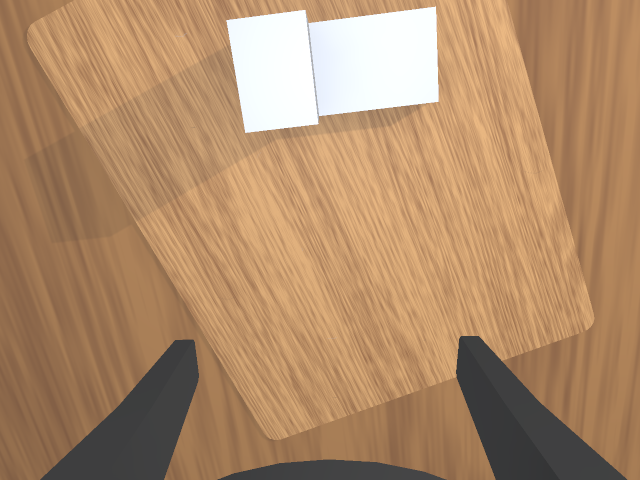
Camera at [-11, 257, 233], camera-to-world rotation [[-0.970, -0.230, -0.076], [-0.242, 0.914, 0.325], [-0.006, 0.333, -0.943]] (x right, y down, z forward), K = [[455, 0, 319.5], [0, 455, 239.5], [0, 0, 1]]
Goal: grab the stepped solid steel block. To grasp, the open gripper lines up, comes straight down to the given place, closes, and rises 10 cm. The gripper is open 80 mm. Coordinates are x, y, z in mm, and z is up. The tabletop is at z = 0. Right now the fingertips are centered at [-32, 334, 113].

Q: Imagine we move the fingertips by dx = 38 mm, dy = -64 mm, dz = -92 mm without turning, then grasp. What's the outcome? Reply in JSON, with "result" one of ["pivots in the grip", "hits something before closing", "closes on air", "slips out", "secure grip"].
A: {"result": "secure grip"}

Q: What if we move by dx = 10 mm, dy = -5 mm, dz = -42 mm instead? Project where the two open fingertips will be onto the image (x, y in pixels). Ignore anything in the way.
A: [201, 280] and [407, 277]
